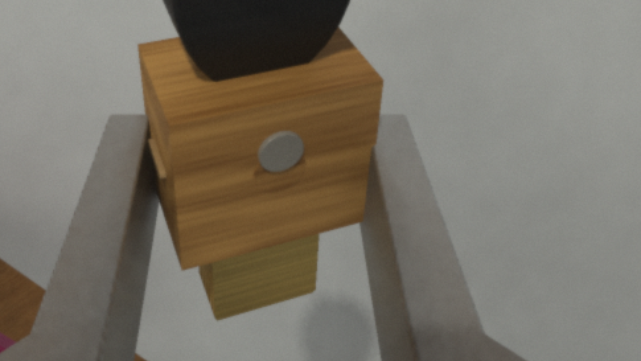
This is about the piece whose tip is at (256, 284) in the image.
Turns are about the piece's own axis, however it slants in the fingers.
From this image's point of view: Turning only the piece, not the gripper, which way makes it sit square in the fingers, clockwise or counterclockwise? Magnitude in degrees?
19° clockwise
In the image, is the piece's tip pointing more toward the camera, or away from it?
away
